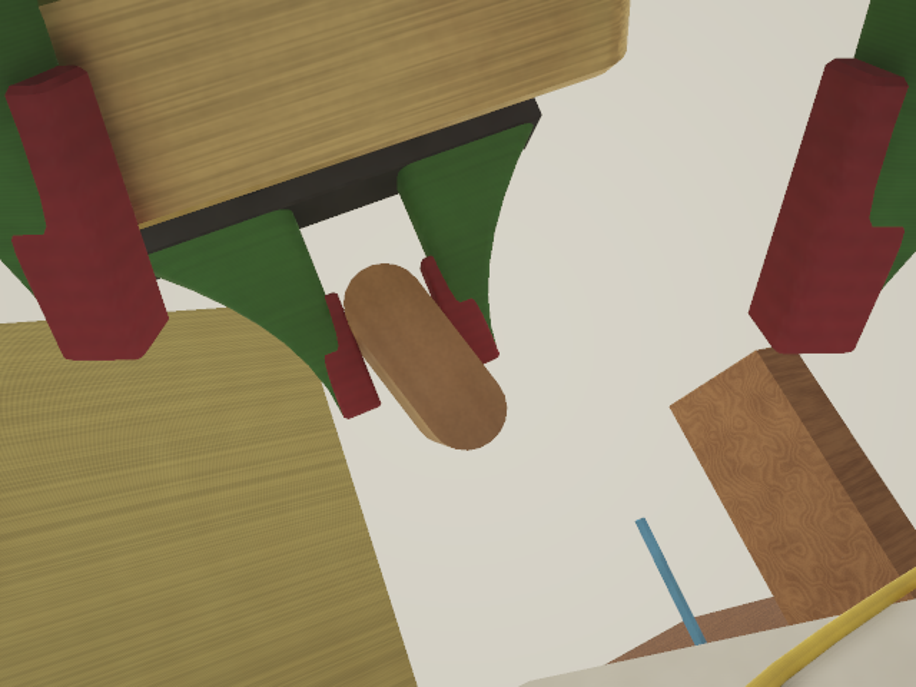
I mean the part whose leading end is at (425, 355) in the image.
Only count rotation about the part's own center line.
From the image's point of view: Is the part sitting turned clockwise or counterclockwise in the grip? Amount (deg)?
15.4° counterclockwise
